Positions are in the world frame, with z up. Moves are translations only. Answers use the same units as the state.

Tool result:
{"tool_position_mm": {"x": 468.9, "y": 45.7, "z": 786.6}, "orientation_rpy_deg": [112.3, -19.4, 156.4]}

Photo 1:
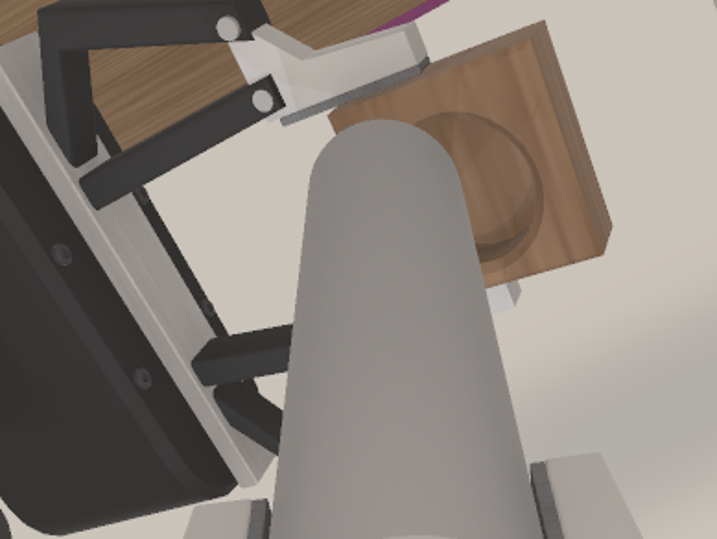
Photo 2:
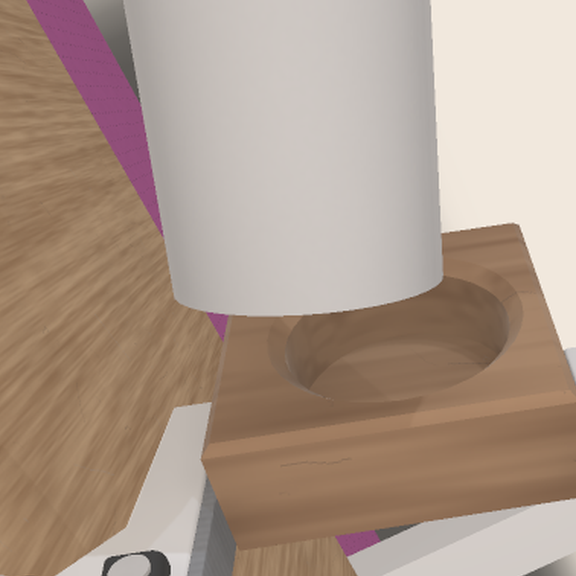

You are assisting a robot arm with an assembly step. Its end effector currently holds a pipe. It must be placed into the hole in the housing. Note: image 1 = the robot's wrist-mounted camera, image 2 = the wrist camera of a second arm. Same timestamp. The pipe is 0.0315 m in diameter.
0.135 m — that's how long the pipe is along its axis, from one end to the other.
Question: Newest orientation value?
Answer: [112.3, -19.4, 156.4]
